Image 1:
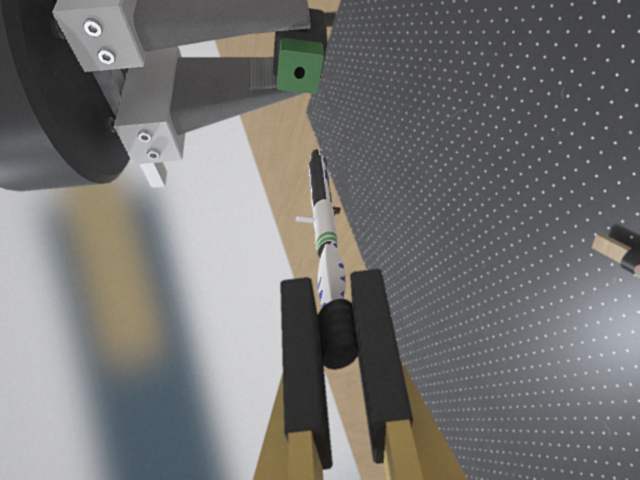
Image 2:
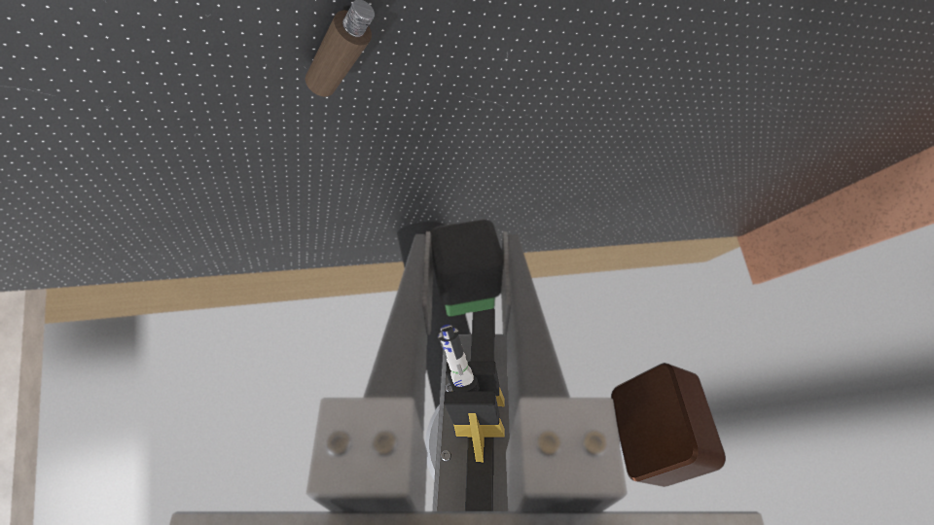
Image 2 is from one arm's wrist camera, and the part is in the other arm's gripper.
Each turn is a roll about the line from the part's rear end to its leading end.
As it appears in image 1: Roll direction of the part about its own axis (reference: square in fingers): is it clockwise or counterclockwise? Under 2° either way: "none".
Clockwise

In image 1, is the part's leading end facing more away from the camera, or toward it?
Away

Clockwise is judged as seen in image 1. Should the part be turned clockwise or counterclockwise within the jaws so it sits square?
Counterclockwise

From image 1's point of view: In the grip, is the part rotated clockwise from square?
Yes

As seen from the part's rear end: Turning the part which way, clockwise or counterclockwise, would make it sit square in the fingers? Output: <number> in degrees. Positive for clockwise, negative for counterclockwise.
-19
